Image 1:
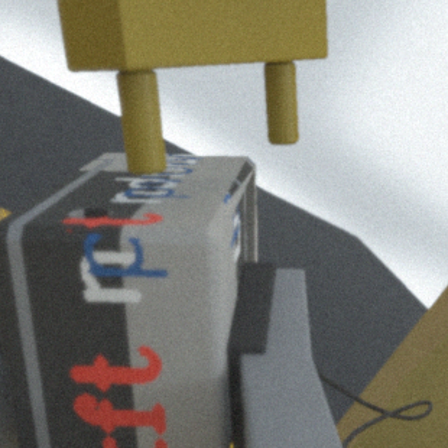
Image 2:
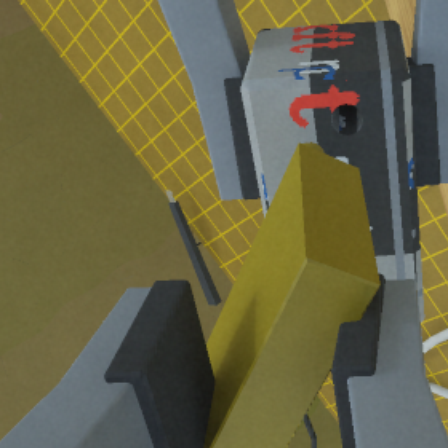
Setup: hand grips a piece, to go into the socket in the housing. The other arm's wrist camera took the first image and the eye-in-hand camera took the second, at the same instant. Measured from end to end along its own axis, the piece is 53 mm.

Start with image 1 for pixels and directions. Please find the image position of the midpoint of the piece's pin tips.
(223, 156)

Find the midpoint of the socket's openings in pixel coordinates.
(122, 187)

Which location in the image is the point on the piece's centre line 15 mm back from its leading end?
(215, 60)

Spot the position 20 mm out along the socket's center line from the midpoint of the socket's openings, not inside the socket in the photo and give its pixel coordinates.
(111, 59)

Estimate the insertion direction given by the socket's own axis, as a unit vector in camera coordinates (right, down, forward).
[-0.02, 0.91, 0.41]

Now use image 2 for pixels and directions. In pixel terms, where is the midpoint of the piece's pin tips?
(275, 229)

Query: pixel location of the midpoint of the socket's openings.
(356, 203)

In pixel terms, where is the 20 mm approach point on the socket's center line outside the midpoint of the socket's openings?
(357, 248)

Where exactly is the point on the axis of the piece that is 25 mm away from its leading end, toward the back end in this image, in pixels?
(275, 296)

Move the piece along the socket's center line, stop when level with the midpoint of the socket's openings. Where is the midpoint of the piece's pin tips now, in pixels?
(276, 218)

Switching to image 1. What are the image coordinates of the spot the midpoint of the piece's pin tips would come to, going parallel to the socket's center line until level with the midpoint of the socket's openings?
(224, 186)

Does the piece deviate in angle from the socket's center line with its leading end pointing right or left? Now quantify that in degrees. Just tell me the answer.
3 degrees right

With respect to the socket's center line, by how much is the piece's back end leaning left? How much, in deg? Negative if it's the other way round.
3

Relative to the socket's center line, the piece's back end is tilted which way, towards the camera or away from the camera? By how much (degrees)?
3 degrees away

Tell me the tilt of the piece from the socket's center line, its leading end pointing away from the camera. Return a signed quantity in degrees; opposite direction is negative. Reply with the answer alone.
-3

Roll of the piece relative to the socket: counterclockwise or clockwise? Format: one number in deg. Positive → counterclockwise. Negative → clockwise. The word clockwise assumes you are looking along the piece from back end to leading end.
-31

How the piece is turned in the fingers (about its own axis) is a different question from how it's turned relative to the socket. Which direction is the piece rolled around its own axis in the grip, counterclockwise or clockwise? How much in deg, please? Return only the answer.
31 degrees clockwise
